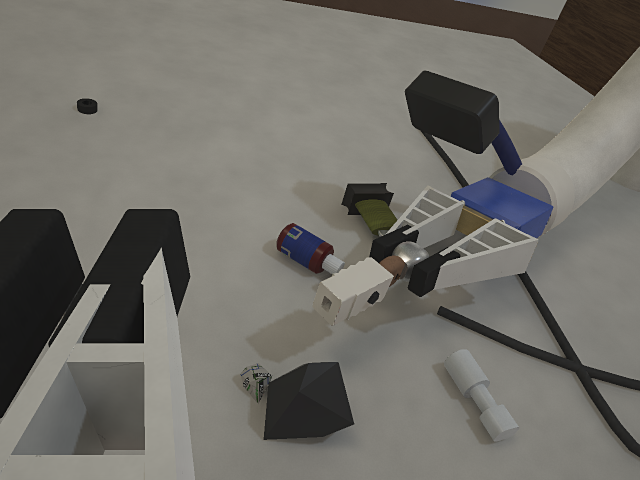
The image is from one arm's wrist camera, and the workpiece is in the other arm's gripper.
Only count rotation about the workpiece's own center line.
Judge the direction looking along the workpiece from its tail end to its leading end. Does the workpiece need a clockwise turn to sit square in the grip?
yes
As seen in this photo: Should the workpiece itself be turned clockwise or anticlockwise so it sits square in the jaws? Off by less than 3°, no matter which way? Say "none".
anticlockwise
